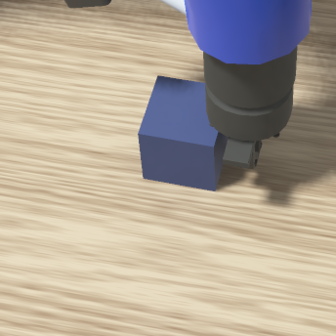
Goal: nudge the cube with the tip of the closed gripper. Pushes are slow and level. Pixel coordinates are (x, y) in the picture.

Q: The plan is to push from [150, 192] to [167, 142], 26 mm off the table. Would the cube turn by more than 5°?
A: Yes.
